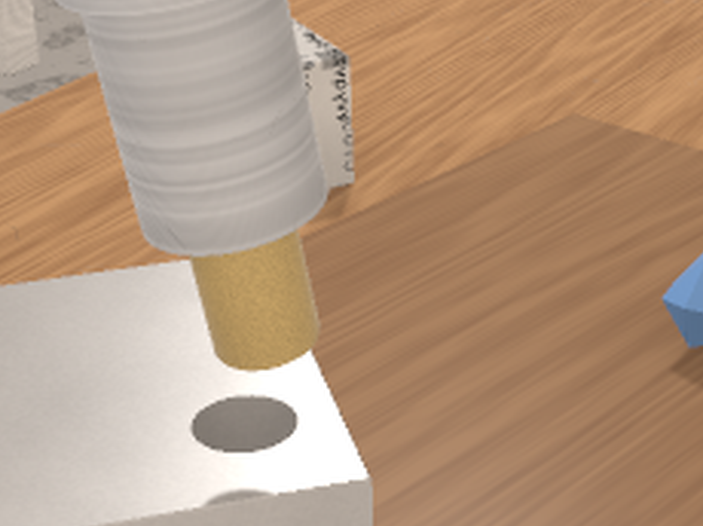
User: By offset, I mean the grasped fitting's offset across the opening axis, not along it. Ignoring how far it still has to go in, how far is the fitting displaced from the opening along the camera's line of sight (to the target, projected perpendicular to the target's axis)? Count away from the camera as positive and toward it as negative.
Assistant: -3.9 mm
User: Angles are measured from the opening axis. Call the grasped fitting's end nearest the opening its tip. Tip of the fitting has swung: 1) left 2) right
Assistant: 2
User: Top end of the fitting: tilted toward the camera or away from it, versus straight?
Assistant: Toward
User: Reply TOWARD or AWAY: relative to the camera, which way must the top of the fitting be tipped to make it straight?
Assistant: AWAY
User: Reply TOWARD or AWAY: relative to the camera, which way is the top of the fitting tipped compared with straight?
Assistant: TOWARD
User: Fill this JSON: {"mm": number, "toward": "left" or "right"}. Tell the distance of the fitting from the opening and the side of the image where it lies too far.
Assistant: {"mm": 3.8, "toward": "right"}
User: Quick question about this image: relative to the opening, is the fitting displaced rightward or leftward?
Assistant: It's displaced rightward.
